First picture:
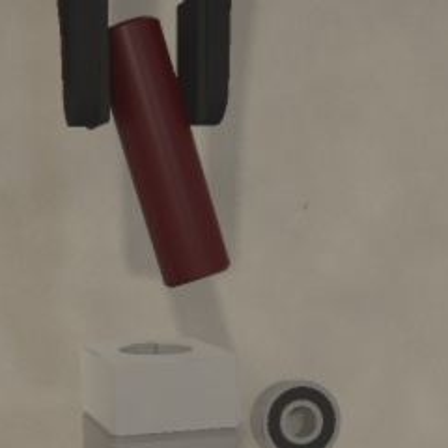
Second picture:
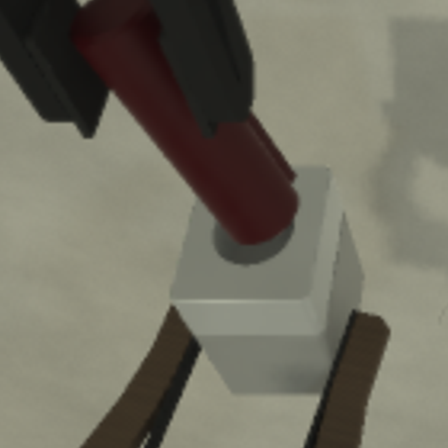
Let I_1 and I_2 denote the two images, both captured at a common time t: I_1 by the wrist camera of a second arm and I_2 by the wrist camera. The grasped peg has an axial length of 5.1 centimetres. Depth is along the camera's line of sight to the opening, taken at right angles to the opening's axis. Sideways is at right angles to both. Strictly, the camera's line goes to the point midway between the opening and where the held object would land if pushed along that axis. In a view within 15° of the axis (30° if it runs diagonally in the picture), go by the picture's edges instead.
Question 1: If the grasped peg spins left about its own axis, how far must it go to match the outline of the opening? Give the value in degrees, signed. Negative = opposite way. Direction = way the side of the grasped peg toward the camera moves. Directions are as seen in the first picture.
-20

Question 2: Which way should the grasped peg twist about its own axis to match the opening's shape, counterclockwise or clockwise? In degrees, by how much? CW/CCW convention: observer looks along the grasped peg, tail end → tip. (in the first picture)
Counterclockwise, 20°

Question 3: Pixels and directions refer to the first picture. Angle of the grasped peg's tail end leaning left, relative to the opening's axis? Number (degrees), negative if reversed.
17

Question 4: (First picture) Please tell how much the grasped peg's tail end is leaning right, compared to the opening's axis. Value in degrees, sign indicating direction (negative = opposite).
-17

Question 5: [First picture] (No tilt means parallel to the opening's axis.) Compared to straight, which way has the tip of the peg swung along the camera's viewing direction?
Toward the camera

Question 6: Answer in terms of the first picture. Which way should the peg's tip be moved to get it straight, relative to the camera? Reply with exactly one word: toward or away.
away

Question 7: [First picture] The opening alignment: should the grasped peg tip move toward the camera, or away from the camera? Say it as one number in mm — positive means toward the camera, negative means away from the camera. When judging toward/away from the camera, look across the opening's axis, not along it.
-4.0

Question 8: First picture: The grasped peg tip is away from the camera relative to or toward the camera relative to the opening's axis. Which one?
Toward

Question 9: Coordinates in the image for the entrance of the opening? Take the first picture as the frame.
(155,349)

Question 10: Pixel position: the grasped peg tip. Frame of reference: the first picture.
(198,278)

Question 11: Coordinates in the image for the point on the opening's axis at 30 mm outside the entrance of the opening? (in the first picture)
(154,207)

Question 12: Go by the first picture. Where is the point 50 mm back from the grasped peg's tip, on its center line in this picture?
(125,36)

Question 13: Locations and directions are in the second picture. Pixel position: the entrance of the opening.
(253,229)

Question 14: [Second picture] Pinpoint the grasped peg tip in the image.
(266,217)

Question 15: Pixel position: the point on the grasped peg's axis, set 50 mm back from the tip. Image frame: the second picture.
(114,15)

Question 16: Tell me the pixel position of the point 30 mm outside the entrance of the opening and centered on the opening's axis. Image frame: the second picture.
(212,141)

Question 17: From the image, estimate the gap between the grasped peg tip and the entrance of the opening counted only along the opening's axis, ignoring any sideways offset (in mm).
15.3 mm

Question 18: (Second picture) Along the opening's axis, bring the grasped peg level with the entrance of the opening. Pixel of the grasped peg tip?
(283,258)

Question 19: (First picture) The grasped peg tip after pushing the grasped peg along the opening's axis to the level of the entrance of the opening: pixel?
(198,351)

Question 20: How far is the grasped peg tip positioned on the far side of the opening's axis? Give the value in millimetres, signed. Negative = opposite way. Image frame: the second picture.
-9.4

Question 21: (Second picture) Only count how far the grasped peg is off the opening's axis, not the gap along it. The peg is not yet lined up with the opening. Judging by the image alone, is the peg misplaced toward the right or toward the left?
Toward the right

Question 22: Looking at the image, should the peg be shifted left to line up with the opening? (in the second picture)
Yes
